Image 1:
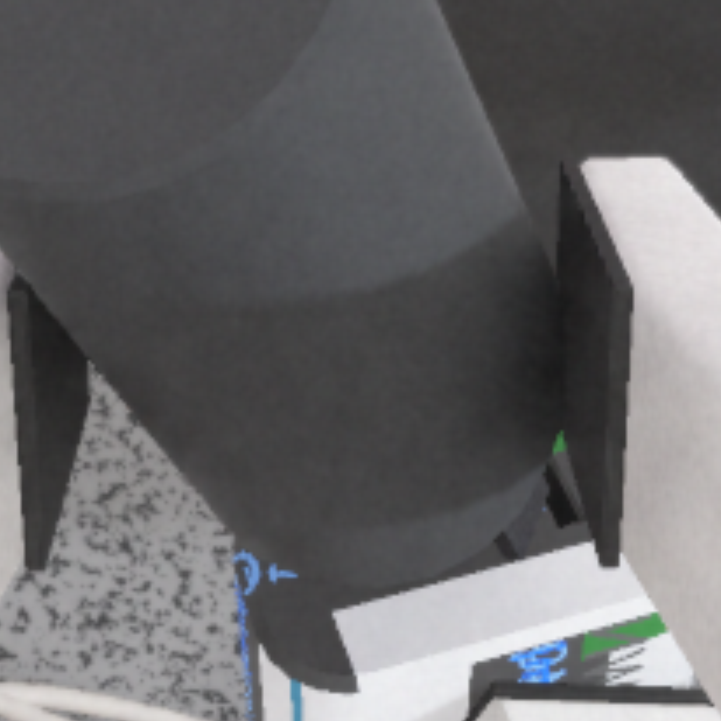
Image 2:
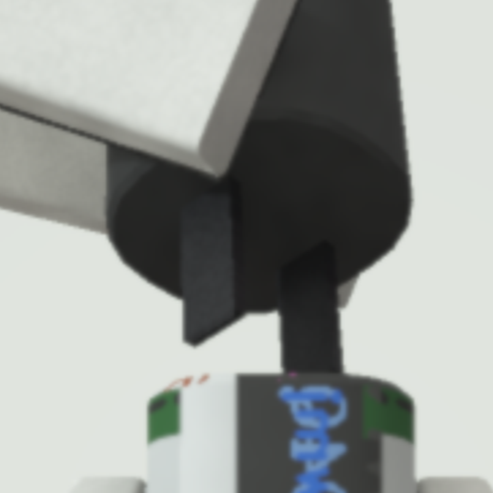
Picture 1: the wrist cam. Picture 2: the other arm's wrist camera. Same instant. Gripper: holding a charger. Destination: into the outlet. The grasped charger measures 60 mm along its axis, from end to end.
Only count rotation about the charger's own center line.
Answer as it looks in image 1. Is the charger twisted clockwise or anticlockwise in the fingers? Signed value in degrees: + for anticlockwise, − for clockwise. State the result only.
-24
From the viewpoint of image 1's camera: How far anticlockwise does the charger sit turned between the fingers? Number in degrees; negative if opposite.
-24
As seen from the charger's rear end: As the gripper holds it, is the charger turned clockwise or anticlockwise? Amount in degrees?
24° clockwise
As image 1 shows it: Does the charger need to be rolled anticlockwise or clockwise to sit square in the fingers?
Anticlockwise
